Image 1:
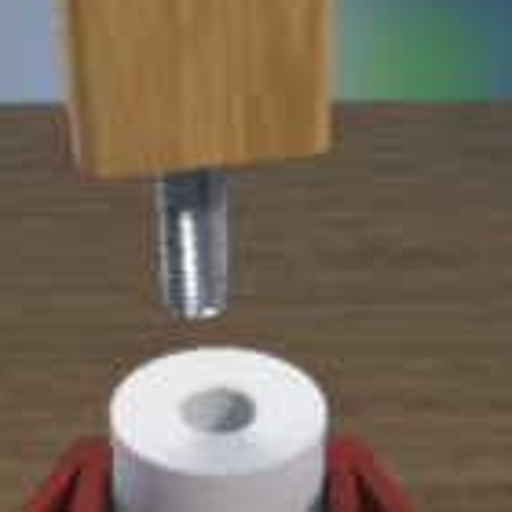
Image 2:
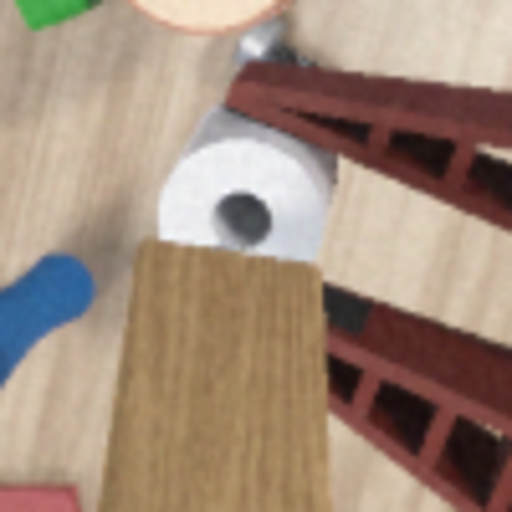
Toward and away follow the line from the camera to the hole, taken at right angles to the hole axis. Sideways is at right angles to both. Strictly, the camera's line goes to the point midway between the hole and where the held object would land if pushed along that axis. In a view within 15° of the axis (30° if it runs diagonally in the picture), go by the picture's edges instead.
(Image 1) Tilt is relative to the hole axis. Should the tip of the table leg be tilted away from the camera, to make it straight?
No

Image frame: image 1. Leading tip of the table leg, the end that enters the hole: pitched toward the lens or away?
Away

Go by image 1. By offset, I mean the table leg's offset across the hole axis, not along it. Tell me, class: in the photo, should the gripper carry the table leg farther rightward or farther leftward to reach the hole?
It should carry it farther rightward.
